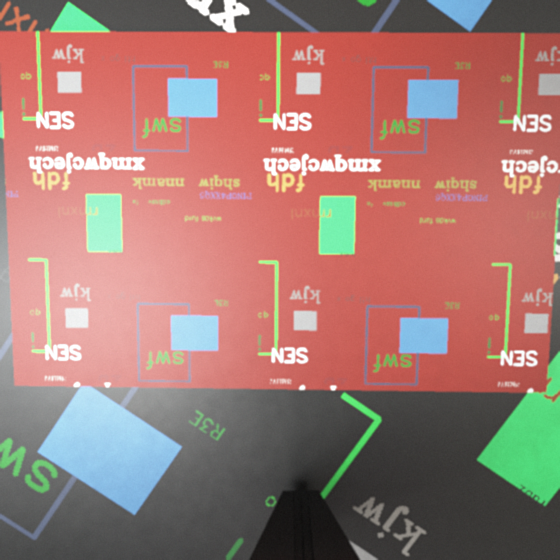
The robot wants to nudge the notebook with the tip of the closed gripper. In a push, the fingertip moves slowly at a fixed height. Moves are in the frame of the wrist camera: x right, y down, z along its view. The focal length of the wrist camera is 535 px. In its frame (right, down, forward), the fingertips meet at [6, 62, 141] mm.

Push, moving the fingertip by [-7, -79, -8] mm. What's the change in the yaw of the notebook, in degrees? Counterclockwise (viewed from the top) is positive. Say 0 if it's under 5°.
0

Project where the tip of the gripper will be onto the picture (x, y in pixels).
[273, 209]

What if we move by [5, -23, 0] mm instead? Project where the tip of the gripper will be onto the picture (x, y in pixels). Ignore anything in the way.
[318, 425]
